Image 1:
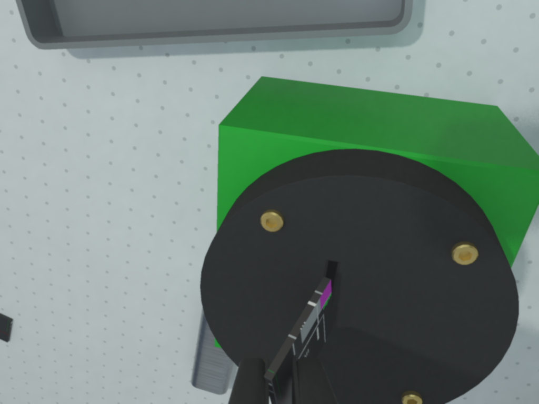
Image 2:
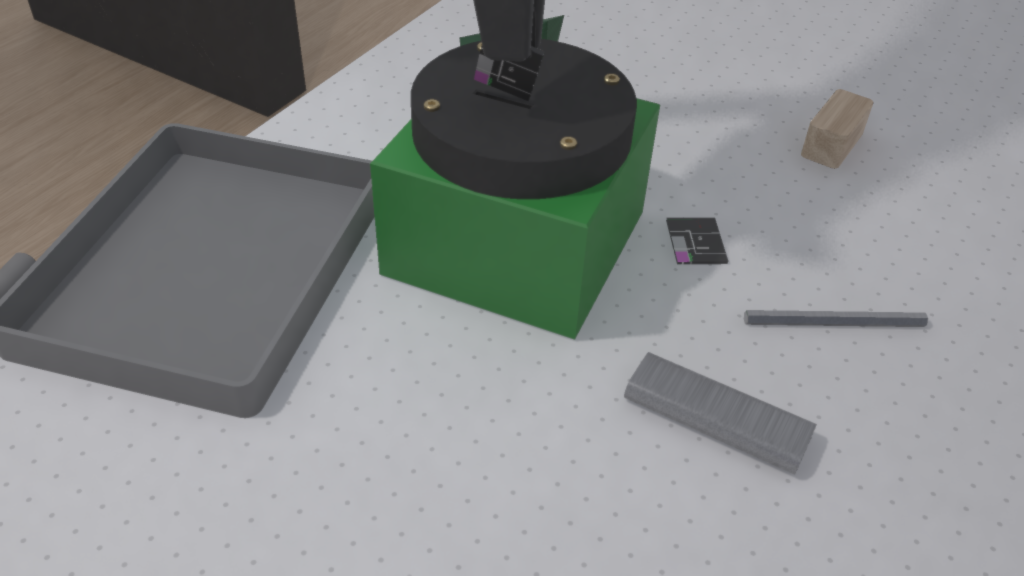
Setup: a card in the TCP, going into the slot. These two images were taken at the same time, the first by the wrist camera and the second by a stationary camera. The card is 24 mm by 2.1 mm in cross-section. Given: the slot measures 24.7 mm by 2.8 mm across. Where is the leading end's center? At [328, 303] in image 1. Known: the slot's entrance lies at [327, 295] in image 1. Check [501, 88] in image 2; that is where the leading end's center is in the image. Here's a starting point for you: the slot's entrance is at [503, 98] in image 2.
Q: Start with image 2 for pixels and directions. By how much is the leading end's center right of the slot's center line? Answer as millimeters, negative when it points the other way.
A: -1
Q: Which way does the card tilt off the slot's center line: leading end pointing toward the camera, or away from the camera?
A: Away
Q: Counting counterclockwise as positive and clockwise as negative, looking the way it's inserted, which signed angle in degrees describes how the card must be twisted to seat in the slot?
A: -6°
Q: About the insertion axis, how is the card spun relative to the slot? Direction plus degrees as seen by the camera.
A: CCW 6°
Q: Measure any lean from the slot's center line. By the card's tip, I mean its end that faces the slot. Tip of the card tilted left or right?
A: Left
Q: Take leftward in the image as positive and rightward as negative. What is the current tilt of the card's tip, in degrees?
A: 8°
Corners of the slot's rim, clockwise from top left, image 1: [328, 261], [338, 263], [326, 326], [317, 324]
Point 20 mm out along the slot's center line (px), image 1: [320, 346]
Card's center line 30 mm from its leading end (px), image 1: [277, 394]
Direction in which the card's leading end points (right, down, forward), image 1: [0.51, -0.62, 0.60]
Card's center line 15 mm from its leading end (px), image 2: [507, 67]
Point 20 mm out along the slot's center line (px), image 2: [504, 55]
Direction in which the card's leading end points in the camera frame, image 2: [-0.16, 0.37, 0.92]
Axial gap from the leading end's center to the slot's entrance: 4 mm
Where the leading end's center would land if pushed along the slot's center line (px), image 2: [501, 97]
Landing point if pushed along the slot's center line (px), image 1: [330, 293]
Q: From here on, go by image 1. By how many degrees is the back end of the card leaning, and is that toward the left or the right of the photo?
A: 19°, toward the left.
